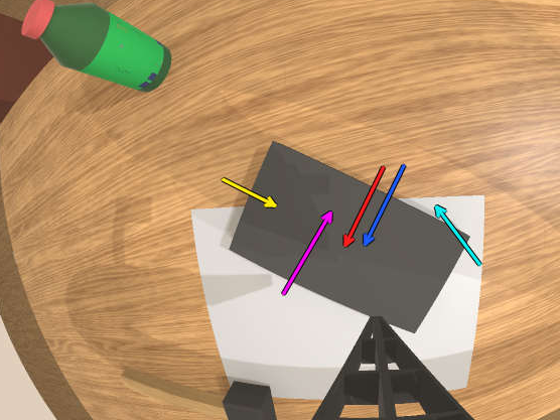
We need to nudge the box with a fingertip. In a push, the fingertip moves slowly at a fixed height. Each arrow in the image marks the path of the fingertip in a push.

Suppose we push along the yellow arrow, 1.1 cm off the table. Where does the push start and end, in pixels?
From [223, 179] to [274, 205]

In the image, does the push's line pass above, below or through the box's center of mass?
Through it

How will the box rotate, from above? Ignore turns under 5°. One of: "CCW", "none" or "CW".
none
